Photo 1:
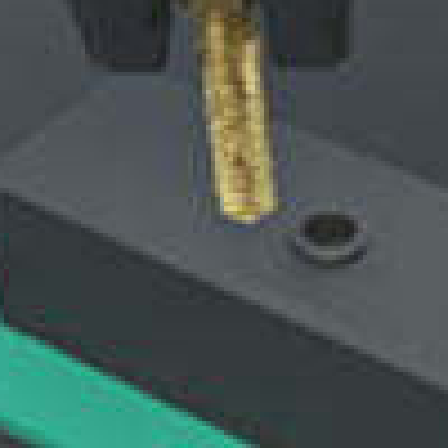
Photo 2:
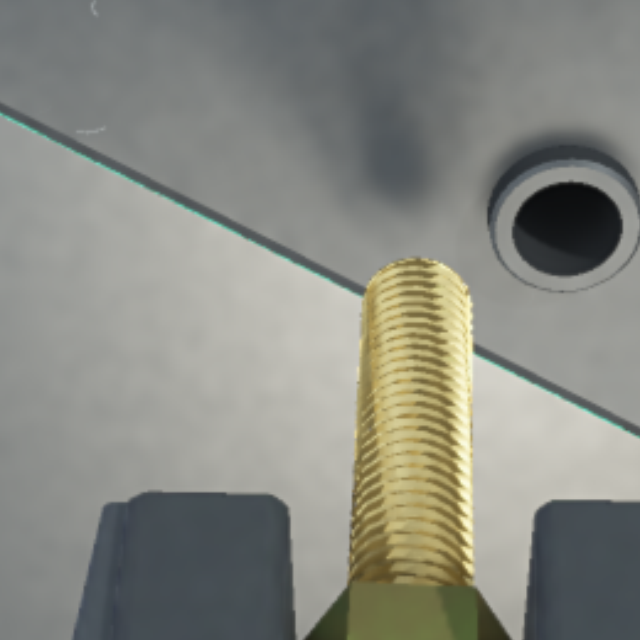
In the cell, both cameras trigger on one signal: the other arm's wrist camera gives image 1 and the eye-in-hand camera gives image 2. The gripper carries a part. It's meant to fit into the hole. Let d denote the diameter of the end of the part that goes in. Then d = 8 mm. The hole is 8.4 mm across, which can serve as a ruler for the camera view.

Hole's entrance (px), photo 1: x=328, y=229
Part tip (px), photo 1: x=247, y=202
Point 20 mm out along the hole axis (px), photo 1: x=327, y=118
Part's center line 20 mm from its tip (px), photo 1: x=234, y=91
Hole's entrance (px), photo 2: x=567, y=229
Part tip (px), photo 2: x=416, y=299
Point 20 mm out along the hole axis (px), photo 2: x=597, y=382
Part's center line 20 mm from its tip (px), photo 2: x=412, y=474
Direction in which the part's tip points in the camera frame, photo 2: [0.01, -0.50, 0.86]
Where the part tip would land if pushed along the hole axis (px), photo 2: x=412, y=254
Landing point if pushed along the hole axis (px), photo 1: x=248, y=236
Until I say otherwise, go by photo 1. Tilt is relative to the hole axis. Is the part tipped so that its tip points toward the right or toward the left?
Its tip points toward the right.
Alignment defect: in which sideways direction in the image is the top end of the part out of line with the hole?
Left
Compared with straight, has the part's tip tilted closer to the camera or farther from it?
Farther from the camera.
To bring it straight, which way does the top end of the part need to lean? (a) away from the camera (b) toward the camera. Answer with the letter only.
a
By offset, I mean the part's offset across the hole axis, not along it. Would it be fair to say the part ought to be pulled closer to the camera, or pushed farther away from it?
pushed
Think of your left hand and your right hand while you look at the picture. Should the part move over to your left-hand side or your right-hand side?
It should move over to the right-hand side.
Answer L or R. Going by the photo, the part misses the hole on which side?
L
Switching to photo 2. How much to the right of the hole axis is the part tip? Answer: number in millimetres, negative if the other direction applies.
-11.8
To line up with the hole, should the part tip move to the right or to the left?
Right
